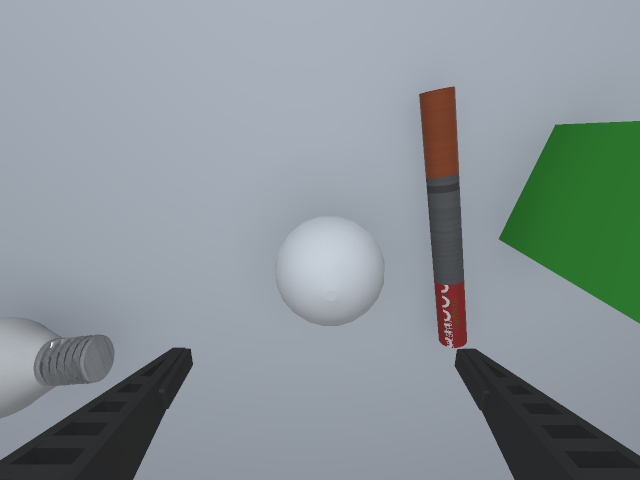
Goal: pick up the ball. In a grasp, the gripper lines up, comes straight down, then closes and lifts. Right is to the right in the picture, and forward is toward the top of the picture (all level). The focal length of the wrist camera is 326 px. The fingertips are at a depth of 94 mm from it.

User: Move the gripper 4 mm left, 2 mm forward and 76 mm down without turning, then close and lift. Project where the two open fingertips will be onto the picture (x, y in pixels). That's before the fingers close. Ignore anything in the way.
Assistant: (241, 255) and (391, 255)

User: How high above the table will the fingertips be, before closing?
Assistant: 23 mm

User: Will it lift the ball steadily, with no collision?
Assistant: Yes.

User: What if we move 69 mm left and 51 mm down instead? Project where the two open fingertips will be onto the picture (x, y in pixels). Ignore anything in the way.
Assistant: (80, 280) and (252, 280)

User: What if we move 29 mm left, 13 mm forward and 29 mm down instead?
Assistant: (139, 273) and (349, 273)

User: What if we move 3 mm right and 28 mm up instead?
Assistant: (155, 444) and (523, 446)

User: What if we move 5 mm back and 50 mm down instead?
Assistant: (237, 291) and (409, 292)

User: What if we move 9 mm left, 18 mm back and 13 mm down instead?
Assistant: (188, 376) and (408, 377)

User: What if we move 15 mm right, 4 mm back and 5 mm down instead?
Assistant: (248, 358) and (495, 359)

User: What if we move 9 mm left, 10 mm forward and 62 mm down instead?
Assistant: (221, 252) and (386, 252)
